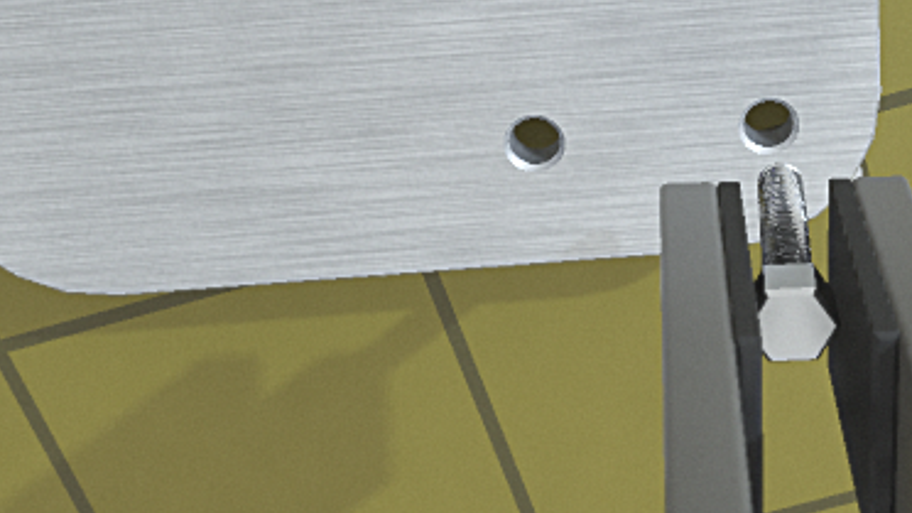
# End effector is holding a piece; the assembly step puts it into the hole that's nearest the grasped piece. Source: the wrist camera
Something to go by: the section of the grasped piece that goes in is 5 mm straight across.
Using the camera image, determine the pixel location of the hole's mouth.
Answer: (768, 126)

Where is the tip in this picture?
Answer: (780, 182)

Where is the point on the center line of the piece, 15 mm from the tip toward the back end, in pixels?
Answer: (786, 254)

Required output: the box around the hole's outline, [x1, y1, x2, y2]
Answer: [743, 102, 794, 149]

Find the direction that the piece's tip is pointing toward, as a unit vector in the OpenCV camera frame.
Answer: [-0.01, -0.42, 0.91]

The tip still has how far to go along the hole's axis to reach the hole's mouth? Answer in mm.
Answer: 16.7 mm

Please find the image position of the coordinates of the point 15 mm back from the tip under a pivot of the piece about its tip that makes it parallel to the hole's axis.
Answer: (792, 249)

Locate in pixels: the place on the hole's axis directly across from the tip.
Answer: (780, 188)

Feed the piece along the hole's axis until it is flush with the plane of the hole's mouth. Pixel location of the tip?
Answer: (768, 120)

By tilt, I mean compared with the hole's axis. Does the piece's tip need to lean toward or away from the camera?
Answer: It needs to lean away from the camera.

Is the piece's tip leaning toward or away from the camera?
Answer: It's leaning toward the camera.

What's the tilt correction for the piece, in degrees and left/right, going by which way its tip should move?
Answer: 3° left

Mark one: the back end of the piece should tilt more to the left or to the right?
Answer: right

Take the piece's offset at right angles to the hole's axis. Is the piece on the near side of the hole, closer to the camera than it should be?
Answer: Yes

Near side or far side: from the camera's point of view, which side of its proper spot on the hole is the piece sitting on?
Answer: Near side
